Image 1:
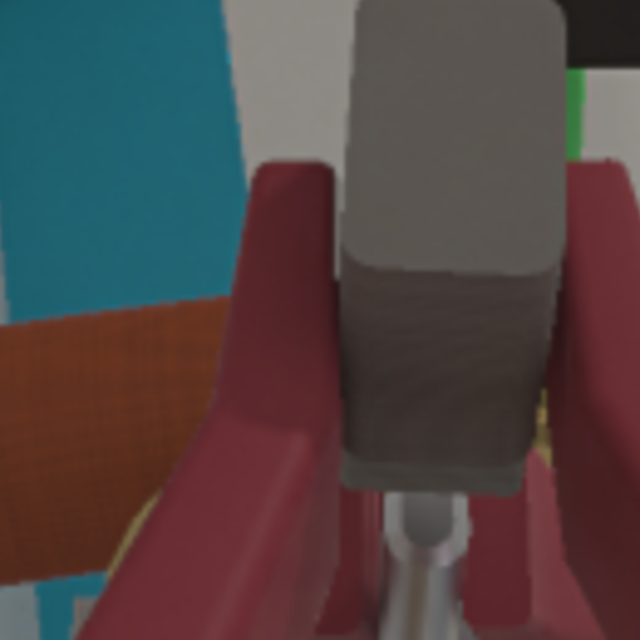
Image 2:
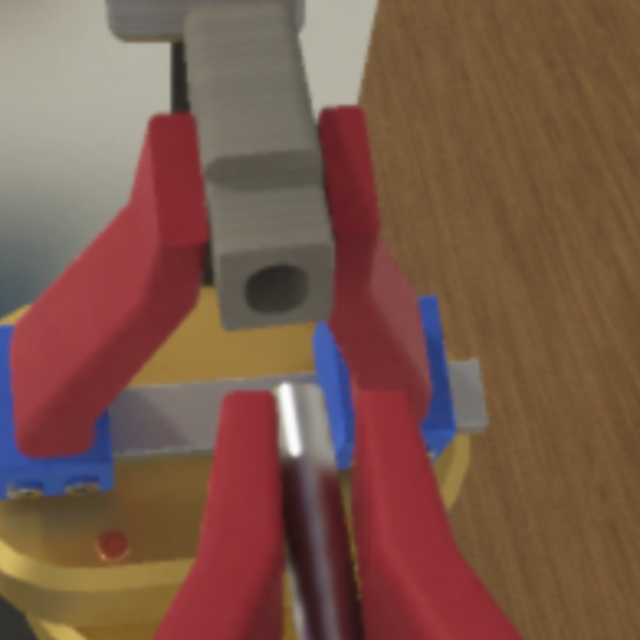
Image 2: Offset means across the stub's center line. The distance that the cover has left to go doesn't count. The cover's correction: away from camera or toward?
Away from the camera.
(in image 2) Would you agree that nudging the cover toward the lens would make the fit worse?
Yes
